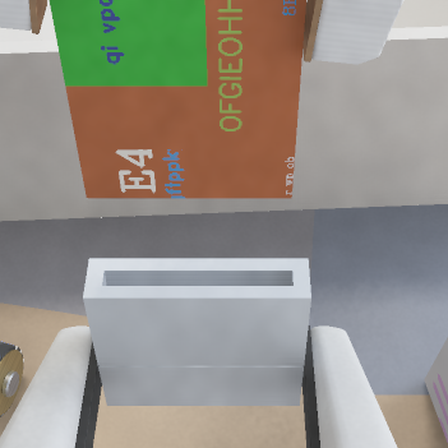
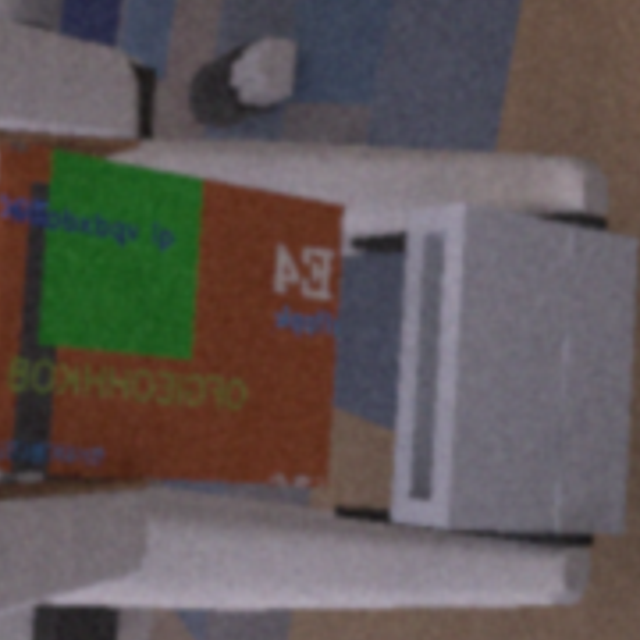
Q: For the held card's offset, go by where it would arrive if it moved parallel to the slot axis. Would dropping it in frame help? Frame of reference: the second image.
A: Yes
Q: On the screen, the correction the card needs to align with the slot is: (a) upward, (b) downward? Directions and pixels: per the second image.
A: (b) downward
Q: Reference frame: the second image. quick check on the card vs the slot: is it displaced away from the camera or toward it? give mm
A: toward the camera, 1.3 mm
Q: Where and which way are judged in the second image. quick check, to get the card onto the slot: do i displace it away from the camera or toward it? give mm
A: away from the camera, 1.3 mm
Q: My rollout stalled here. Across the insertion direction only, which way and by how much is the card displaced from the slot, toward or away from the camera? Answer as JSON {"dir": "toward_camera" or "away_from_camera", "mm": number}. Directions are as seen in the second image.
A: {"dir": "toward_camera", "mm": 1.3}
